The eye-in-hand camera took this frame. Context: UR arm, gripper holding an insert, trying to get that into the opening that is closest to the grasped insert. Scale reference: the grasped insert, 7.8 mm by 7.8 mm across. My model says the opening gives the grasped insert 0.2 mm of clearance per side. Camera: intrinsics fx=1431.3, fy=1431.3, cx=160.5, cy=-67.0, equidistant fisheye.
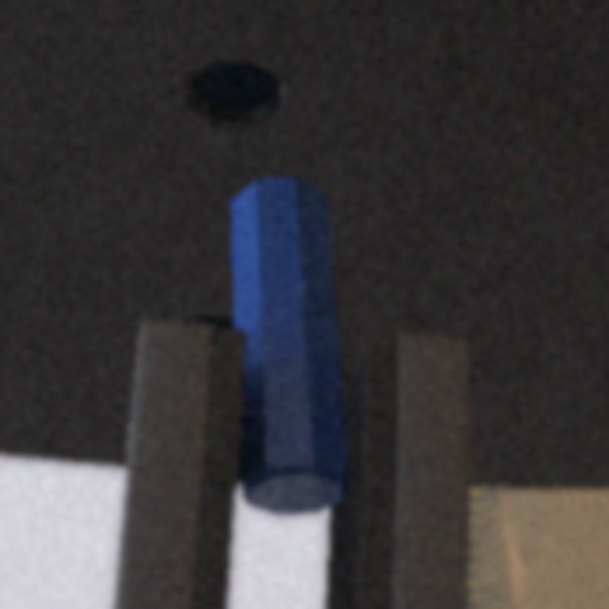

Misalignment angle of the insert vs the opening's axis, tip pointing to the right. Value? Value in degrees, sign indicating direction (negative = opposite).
-4.1
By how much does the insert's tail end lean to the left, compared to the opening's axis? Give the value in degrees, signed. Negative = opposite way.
-4.1
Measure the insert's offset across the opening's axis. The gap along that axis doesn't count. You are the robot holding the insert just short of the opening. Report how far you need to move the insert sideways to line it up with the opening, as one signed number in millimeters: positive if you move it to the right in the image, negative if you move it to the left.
-4 mm
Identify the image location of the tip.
(280, 202)
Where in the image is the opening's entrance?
(236, 96)
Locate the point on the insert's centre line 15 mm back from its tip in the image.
(288, 355)
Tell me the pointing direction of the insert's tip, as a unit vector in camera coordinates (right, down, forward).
[0.01, -0.66, 0.75]
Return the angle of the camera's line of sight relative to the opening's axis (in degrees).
47.8
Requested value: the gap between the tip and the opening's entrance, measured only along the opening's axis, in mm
12
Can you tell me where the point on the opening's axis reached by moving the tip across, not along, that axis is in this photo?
(229, 203)
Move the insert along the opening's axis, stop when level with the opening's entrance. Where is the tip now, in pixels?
(283, 94)
